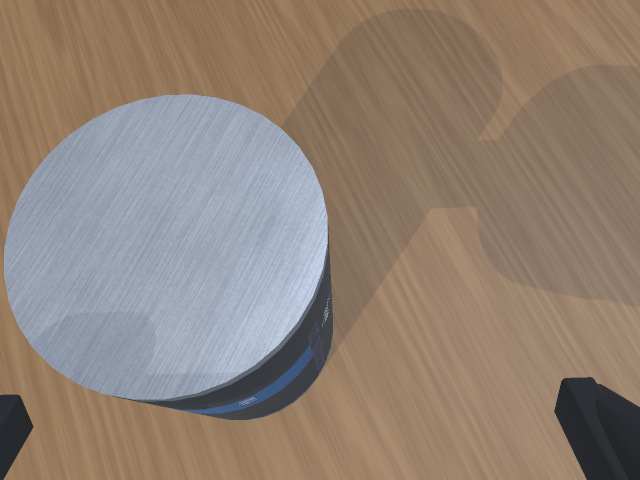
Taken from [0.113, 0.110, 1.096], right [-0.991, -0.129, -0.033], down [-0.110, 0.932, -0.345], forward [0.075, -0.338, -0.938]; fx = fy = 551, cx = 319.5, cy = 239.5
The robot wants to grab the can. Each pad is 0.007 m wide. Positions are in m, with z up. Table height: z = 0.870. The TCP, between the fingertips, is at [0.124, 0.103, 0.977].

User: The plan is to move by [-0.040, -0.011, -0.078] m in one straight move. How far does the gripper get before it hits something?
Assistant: About 0.028 m
